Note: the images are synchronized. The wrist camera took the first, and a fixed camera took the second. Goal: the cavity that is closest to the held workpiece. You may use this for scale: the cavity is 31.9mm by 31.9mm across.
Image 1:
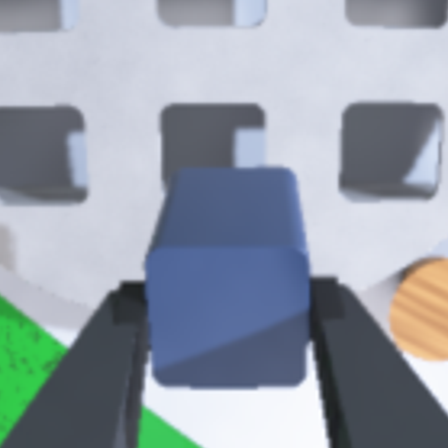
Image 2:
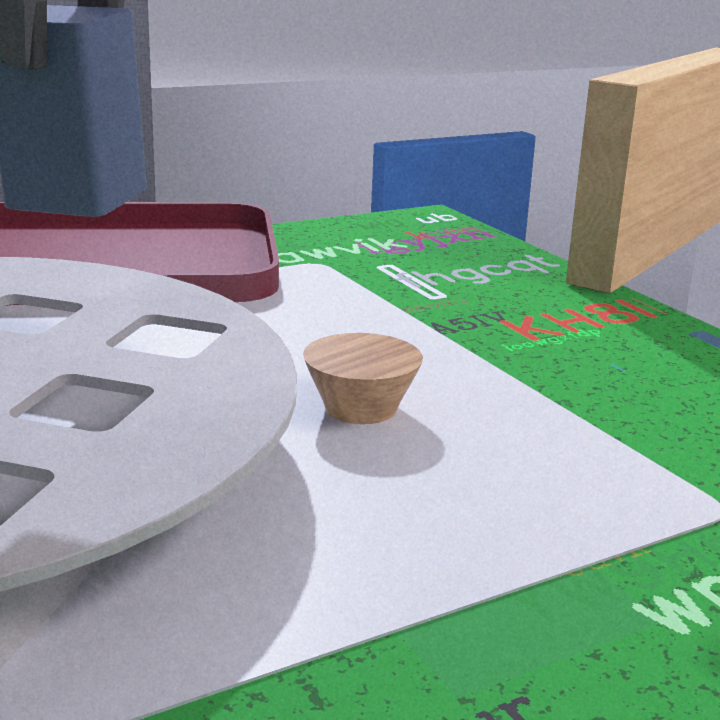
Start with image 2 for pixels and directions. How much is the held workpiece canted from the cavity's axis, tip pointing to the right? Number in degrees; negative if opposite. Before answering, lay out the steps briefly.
Tip at (77, 197)
30 mm back along its center line: (65, 84)
If it were straight, that would be at (70, 83)
The difference has a component of 5.0 px to the left
At about 4.03 px/mm, that's 5.0 / 4.03 = 1.2 mm
Its back end leans asin(1.2 / 30) = 2° that way, so its tip points to the right
Final answer: 2
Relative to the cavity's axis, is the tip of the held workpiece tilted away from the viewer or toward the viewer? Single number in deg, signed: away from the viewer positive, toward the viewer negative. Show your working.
Tip at (77, 197)
30 mm back along its center line: (65, 84)
If it were straight, that would be at (70, 83)
The difference has a component of 0.5 px toward the viewer
At about 0.63 px/mm, that's 0.5 / 0.63 = 0.8 mm
Its back end leans asin(0.8 / 30) = 2° that way, so its tip points away from the viewer
Final answer: 2
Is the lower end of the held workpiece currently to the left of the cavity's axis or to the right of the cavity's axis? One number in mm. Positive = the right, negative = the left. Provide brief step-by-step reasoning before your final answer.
Tip at (77, 197), cavity at (83, 401)
Gap along the axis ≈ 57.9 mm
Pushed straight in, it lands at (91, 393)
Its miss has a component of 8.3 px to the right
Scale that way ≈ 3.6 px/mm
Offset = 8.3 / 3.6 = 2.3 mm
Final answer: 2.3
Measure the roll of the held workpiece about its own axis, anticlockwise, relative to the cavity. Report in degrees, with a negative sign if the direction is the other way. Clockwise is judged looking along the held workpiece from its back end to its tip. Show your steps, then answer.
Across its tip, its midline runs from (29, 193) to (127, 202)
Matched to the cavity, that would run from (30, 193) to (126, 202)
So it's rolled about 1° anticlockwise
Final answer: 1
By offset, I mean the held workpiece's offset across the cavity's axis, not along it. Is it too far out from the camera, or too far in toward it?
Too far out from the camera, 4.8 mm.
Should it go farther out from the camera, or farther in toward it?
Farther in toward the camera, 4.8 mm.
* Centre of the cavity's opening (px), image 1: (213, 154)
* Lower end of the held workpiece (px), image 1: (234, 226)
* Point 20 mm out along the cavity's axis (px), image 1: (212, 176)
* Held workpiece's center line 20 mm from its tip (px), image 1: (232, 260)
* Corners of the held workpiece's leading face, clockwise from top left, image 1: (169, 167), (297, 166), (296, 282), (175, 283)
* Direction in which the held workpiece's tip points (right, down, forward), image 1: [0.03, -0.32, 0.95]
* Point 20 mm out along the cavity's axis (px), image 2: (78, 336)
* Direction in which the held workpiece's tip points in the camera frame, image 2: [0.00, 0.91, 0.42]
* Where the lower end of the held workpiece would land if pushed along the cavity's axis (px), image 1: (230, 152)
